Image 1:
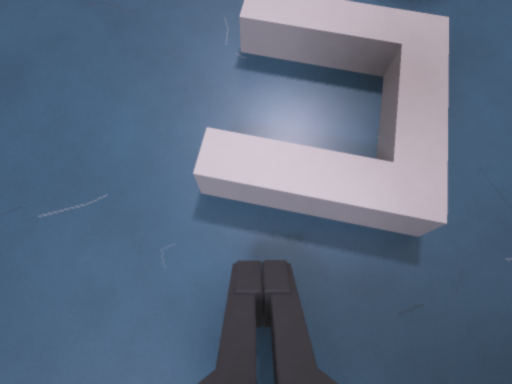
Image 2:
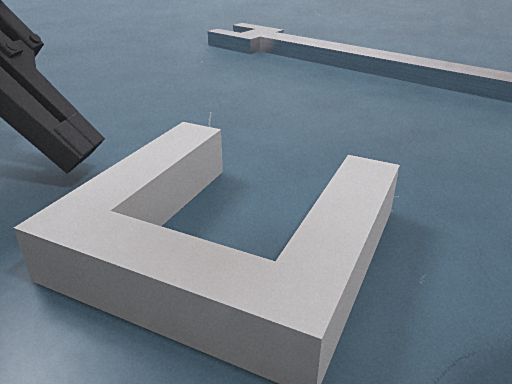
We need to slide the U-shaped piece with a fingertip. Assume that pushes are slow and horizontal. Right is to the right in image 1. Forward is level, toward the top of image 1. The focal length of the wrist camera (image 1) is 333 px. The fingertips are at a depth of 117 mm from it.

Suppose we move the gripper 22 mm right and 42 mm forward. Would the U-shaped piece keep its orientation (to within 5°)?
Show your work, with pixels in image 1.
The push goes from [261, 277] to [316, 169].
In image 1, it goes mostly up.
The center of mass is at [347, 106].
The push's line passes through the center of mass.
Pushing up, through the center of mass, slides it with almost no turn.
Answer: Yes
